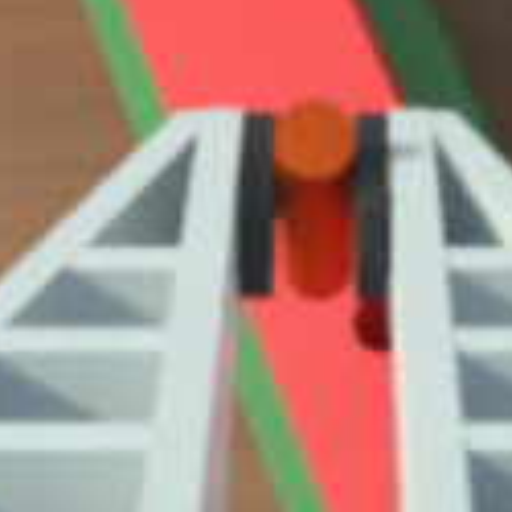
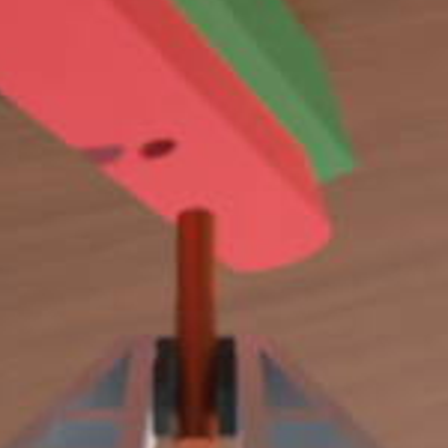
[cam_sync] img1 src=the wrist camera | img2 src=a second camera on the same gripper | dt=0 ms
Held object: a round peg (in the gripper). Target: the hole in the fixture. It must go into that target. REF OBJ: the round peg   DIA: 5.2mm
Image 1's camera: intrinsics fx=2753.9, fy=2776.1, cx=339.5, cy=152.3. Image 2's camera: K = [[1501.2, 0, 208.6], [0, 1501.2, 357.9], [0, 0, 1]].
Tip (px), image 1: (318, 267)
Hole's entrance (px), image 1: (385, 320)
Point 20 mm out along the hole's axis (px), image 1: (316, 223)
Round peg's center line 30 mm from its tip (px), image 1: (314, 148)
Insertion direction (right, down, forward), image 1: [0.26, 0.40, 0.88]
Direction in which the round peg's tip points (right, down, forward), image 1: [0.00, 0.29, 0.96]
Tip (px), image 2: (196, 218)
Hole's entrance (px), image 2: (157, 149)
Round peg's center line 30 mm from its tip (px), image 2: (195, 430)
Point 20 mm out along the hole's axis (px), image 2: (196, 285)
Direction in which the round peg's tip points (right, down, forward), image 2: [0.00, -0.90, 0.44]
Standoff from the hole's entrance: 10.7 mm
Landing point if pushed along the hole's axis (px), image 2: (175, 146)
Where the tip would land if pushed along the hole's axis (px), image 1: (354, 317)
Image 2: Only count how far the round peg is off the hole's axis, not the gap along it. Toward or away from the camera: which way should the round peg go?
Toward the camera
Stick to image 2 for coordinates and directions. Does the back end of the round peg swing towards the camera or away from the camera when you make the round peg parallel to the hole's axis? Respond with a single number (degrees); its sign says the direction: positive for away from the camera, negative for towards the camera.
+9.2
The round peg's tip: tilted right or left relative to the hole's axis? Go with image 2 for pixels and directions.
Right
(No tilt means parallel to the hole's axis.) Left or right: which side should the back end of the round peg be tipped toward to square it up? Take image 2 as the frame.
Right
